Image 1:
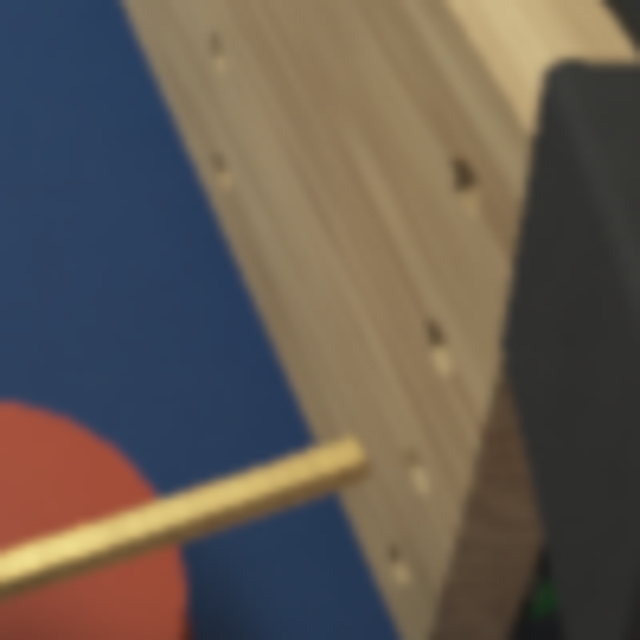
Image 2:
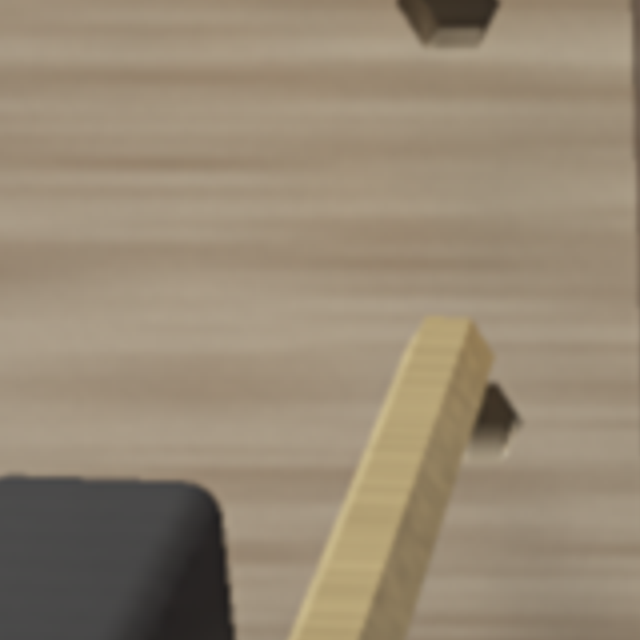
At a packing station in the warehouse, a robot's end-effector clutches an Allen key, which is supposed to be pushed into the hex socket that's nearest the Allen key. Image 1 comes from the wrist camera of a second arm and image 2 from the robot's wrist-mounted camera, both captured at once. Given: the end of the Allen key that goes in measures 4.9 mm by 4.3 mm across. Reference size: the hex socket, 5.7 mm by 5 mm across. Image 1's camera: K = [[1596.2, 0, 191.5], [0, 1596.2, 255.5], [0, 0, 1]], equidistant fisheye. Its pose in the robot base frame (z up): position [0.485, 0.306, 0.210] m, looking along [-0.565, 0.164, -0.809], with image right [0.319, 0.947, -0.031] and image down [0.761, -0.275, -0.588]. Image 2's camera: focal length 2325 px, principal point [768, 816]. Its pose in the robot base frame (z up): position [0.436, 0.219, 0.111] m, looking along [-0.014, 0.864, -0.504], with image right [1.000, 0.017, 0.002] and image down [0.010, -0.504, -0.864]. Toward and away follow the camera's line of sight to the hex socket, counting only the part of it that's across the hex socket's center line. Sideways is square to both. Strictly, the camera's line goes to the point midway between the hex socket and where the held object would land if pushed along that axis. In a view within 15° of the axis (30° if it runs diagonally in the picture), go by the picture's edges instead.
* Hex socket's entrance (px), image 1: [416, 469]
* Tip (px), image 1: [362, 458]
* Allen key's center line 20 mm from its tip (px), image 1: [173, 521]
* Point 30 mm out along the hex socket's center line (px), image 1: [142, 557]
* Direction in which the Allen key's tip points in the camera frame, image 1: [0.95, -0.30, 0.13]
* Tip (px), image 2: [451, 352]
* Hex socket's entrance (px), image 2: [475, 421]
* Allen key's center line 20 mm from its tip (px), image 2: [395, 506]
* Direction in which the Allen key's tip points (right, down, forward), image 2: [0.02, -0.54, 0.84]
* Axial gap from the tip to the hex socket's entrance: 6.5 mm
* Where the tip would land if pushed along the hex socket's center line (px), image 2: [466, 315]
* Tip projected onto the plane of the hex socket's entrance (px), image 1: [421, 438]
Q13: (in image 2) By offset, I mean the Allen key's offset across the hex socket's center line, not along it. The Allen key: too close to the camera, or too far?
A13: Too close
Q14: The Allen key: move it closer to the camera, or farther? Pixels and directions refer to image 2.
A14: Farther
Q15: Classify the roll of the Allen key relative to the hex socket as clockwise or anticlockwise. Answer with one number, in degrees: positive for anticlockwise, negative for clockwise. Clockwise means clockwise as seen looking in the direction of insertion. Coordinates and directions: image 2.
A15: -2
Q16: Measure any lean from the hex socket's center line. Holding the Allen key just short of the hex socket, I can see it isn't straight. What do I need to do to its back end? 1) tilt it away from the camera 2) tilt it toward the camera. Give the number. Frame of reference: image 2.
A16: 2
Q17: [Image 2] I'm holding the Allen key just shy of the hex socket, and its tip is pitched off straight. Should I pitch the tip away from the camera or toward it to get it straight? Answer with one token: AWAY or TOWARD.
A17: AWAY
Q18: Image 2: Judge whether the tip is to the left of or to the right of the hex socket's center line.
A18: Left
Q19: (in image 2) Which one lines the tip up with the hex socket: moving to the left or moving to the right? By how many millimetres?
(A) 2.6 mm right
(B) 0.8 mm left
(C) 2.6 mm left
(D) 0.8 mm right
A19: A
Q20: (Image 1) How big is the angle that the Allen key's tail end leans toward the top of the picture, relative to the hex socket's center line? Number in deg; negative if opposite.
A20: -1
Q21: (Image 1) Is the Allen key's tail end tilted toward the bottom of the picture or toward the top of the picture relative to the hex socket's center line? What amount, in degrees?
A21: 1° down
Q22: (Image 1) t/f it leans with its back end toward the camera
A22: false
